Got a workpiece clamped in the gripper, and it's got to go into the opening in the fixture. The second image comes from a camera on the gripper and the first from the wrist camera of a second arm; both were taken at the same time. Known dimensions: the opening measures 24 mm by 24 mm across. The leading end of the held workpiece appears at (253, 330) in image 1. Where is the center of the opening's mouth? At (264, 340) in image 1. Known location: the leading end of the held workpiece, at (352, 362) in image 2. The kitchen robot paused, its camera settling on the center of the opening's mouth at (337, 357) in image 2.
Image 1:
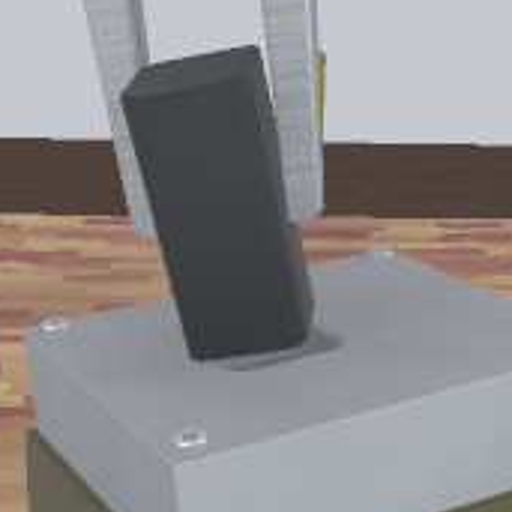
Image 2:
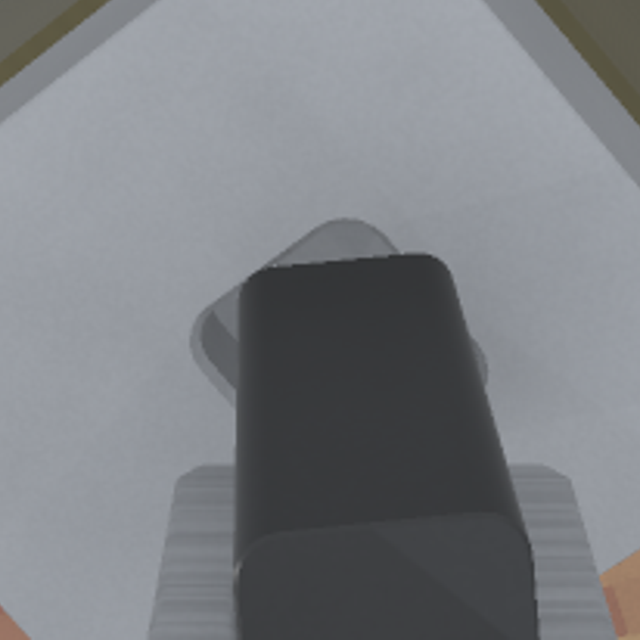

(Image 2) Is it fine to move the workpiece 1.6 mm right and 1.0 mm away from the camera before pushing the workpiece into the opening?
No. That move goes the wrong way. Tilt the workpiece's tail end 6° left and 6° away from the camera, pivoting on its leading end. Roll it 34° counterclockwise, as seen from its tail end. Move the workpiece 1.6 mm left and 1.0 mm away from the camera. Then slide it straight in.
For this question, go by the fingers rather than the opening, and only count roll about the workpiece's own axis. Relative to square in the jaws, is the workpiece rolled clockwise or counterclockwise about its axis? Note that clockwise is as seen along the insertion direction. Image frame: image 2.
counterclockwise
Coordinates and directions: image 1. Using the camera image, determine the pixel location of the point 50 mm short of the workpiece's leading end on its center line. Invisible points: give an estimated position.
(192, 75)
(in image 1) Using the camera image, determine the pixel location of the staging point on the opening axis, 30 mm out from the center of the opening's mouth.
(252, 188)
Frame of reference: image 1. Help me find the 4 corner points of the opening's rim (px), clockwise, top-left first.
(183, 336), (290, 311), (348, 344), (235, 372)
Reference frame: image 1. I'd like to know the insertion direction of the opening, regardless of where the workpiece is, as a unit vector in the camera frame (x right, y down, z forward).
[0.07, 0.90, 0.42]
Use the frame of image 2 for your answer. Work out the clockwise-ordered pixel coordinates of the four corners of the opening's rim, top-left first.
(182, 336), (353, 211), (495, 378), (323, 497)
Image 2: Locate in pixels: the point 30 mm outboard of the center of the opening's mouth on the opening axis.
(314, 535)
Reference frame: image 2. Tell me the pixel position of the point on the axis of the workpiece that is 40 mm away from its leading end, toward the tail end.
(381, 582)
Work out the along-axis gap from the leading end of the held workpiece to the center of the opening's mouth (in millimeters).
2.3 mm
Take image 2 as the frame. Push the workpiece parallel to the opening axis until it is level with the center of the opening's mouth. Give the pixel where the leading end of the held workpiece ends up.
(353, 351)
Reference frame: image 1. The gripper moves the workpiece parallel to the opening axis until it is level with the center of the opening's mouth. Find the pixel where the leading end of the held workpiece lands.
(254, 341)
